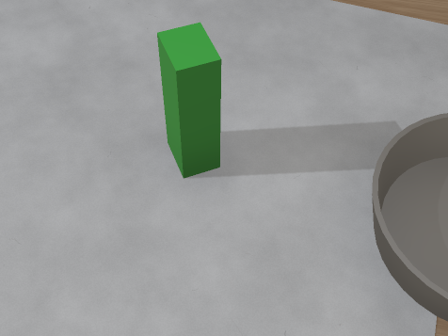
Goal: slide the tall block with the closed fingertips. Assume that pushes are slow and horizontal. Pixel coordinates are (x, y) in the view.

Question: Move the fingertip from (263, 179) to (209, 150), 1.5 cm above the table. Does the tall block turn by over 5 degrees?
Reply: No.
